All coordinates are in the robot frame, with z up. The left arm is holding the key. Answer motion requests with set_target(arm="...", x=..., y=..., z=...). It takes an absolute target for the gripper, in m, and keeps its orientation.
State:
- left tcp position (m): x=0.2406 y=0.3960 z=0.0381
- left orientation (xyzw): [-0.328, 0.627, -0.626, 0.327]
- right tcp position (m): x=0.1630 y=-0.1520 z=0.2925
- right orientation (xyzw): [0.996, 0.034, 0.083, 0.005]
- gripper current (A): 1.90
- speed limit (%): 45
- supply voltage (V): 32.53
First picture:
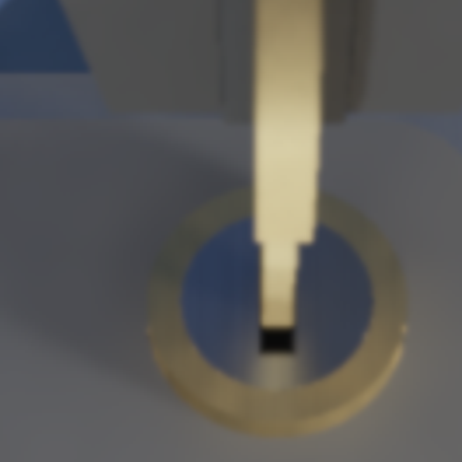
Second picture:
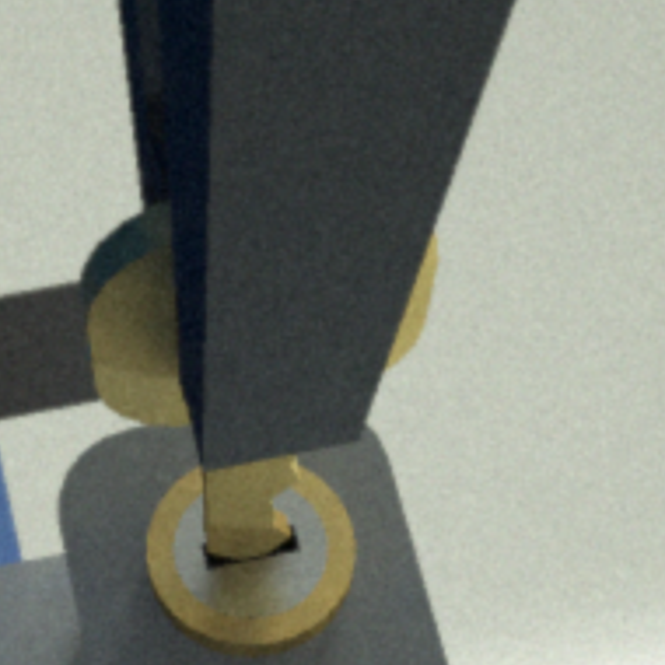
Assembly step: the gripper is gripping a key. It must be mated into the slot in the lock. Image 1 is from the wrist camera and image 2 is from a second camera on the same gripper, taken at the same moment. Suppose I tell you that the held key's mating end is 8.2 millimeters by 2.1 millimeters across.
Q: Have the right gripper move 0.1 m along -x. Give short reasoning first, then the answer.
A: Now at x=0.1630 y=-0.1520 z=0.2925
Move by x=-0.1000 y=0.0000 z=0.0000
x: 0.1630 - 0.1000 = 0.0630
y: -0.1520 + 0.0000 = -0.1520
z: 0.2925 + 0.0000 = 0.2925
Answer: set_target(arm="right", x=0.0630, y=-0.1520, z=0.2925)
